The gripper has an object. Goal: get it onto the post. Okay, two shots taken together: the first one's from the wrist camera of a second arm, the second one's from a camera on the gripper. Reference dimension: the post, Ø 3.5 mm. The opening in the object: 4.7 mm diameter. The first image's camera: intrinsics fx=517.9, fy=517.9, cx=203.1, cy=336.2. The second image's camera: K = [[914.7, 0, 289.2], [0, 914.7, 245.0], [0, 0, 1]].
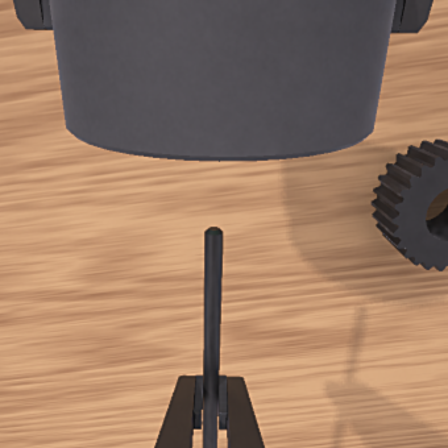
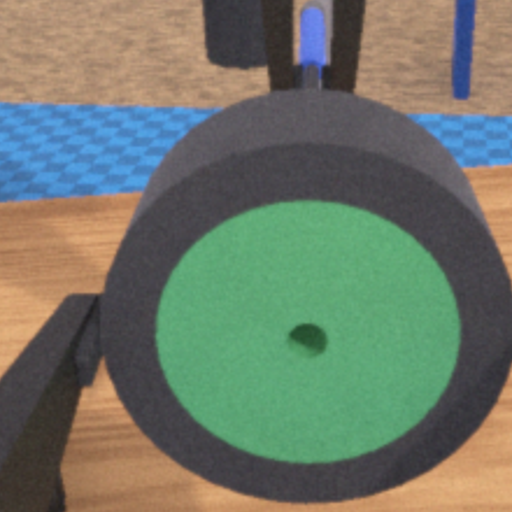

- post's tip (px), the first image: (214, 228)
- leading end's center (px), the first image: (218, 124)
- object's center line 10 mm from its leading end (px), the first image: (220, 54)
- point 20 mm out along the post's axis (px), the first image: (216, 107)
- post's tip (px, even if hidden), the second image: (311, 204)
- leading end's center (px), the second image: (307, 258)
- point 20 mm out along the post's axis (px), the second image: (311, 267)
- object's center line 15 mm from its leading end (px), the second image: (307, 312)
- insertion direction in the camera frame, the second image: [0.02, -0.47, 0.88]
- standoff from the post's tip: 17 mm
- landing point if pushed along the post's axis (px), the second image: (308, 204)
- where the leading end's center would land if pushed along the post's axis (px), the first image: (216, 228)

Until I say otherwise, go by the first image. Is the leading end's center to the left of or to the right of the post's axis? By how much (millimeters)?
0 mm

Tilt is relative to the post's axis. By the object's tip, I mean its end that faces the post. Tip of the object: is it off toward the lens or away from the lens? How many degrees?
Away from the lens, 3°

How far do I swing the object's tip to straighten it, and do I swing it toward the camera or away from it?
3°, toward the camera

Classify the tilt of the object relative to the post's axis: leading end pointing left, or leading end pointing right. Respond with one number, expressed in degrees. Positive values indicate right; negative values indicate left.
0

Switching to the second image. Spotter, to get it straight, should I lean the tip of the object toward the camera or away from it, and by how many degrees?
Toward the camera, 3°
